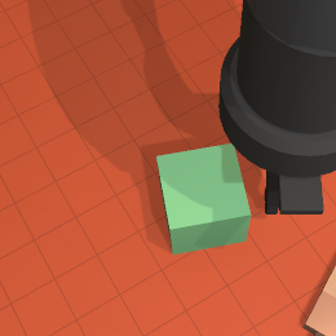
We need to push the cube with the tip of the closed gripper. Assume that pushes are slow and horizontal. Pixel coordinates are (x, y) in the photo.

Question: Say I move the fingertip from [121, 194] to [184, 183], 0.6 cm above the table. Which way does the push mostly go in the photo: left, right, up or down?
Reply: right

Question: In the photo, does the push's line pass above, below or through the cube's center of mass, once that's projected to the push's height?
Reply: Above it

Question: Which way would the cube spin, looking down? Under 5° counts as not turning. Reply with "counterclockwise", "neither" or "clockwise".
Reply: clockwise
